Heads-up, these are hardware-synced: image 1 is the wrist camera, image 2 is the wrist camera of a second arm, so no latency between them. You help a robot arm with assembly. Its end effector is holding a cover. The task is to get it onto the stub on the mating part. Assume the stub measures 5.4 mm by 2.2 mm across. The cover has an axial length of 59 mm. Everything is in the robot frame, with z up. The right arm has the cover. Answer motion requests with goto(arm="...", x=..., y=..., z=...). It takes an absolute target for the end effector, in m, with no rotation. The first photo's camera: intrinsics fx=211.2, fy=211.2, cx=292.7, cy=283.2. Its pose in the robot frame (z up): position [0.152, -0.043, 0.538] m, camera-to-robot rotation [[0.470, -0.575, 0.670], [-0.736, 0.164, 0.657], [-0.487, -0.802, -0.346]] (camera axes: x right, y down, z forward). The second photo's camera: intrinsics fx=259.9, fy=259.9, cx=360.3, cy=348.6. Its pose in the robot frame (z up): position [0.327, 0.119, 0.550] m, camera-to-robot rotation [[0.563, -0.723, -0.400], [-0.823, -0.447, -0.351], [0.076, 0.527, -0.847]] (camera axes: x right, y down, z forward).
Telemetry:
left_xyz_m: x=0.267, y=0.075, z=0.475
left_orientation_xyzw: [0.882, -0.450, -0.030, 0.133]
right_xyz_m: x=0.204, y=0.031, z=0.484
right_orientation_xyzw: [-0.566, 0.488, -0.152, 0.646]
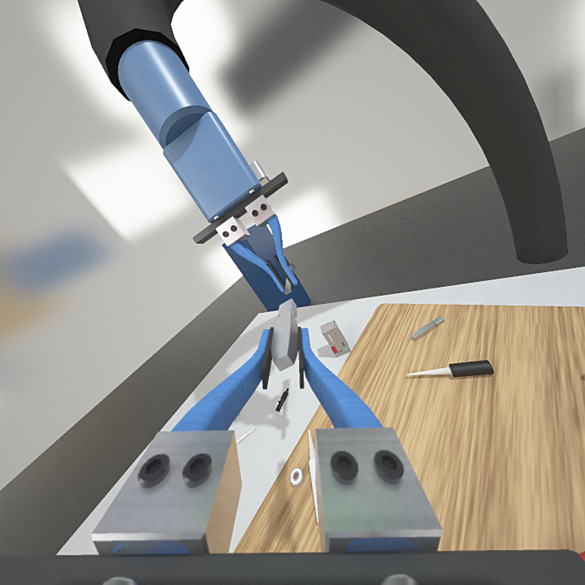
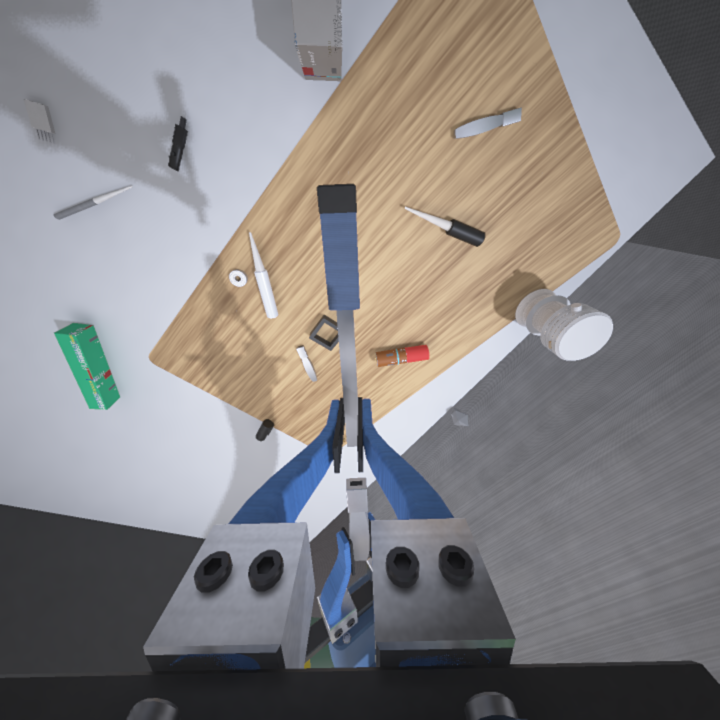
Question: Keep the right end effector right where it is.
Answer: goto(arm="right", x=0.204, y=0.031, z=0.484)
